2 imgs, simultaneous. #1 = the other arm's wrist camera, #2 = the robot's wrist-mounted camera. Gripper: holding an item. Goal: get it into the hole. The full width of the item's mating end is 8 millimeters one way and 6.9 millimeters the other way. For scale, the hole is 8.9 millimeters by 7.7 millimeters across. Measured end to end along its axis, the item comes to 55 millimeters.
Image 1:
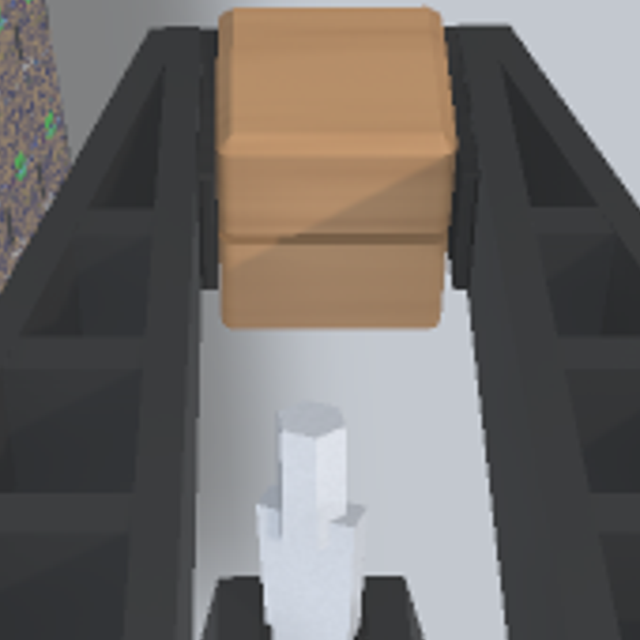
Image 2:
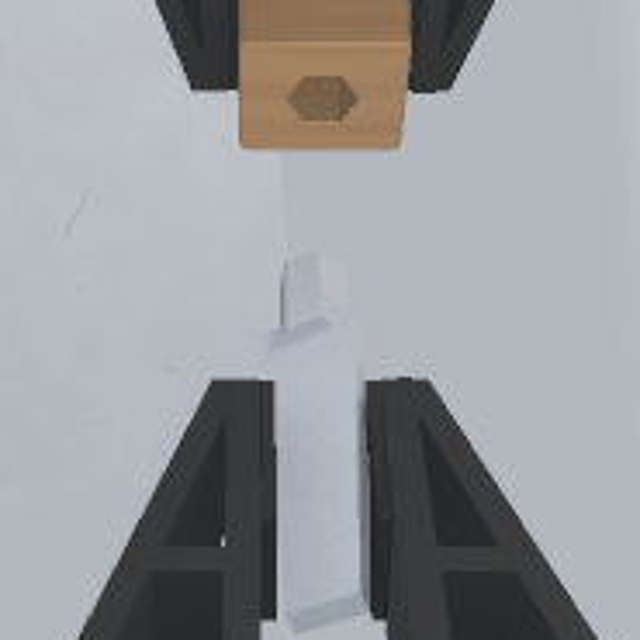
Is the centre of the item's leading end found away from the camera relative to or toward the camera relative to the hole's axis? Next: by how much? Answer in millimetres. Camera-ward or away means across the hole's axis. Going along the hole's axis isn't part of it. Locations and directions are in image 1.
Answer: 0.6 mm away

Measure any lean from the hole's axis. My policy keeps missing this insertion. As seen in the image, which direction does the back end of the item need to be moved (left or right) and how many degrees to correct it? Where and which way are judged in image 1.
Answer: Left, 2 degrees

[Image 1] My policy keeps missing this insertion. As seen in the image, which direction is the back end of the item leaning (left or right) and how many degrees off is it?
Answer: Right, 2 degrees

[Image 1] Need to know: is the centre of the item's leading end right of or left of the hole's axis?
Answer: Left

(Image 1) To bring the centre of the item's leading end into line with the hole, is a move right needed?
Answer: Yes

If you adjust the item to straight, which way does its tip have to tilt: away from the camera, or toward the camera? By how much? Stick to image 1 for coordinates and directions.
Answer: Toward the camera, 21 degrees

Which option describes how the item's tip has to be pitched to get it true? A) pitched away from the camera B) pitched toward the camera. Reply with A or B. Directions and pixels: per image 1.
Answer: B

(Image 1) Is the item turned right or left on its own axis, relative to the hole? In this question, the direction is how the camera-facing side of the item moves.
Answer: Left

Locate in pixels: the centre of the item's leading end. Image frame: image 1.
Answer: (311, 418)

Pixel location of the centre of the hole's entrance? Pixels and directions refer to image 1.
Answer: (327, 255)

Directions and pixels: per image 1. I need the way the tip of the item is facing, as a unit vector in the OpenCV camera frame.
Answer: [-0.03, -0.93, -0.36]

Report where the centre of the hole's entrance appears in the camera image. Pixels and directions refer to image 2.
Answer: (322, 100)

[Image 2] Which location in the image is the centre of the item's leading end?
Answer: (312, 278)

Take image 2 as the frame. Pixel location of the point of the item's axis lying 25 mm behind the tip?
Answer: (318, 410)

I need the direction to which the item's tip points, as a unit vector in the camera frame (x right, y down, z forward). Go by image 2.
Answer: [0.04, -0.61, 0.80]

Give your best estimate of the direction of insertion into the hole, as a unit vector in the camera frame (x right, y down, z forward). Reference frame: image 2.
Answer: [0.04, -0.85, 0.53]

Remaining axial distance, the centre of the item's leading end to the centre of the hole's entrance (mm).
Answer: 26.3 mm

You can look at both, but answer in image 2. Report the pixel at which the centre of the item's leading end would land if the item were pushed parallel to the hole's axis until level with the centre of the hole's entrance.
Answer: (311, 104)

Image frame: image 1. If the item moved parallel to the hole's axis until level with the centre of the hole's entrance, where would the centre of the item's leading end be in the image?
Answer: (314, 249)
